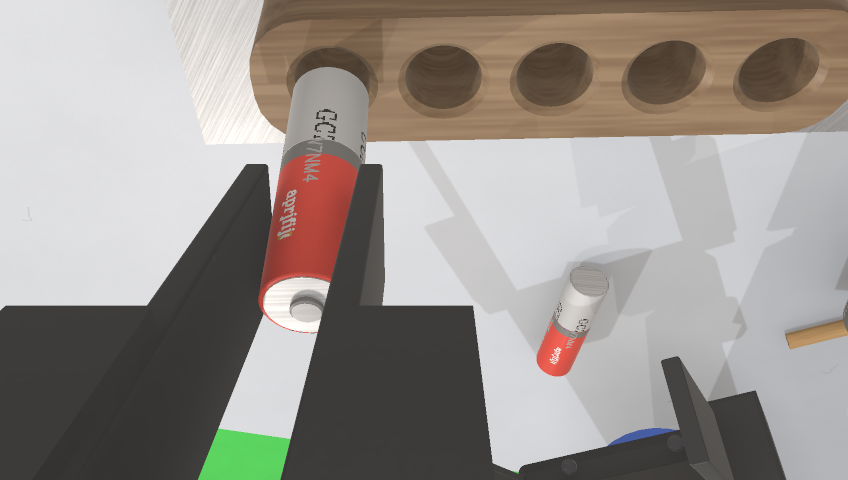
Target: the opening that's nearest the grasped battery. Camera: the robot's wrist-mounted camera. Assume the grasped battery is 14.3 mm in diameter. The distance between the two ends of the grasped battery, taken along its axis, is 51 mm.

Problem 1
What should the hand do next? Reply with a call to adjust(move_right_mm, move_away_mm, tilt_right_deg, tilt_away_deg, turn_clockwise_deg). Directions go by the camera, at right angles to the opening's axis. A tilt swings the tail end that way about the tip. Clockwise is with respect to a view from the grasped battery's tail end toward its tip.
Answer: adjust(0.0, 0.1, 0, 0, 0)
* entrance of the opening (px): (332, 84)
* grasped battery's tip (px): (331, 97)
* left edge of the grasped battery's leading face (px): (293, 92)
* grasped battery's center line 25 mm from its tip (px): (320, 188)
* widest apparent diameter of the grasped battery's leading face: 76 px
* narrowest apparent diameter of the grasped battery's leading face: 60 px
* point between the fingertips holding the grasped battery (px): (317, 224)
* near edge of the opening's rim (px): (336, 52)
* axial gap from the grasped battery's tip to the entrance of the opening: 4.1 mm
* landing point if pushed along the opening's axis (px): (332, 84)
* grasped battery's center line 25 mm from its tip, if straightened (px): (320, 188)
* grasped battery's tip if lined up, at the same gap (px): (330, 97)
